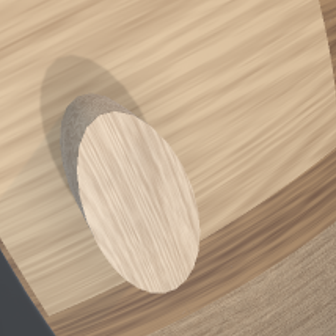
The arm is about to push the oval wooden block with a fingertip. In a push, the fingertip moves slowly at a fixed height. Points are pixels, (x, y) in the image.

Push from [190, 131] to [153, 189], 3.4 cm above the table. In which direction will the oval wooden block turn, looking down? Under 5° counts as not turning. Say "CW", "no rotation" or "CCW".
no rotation
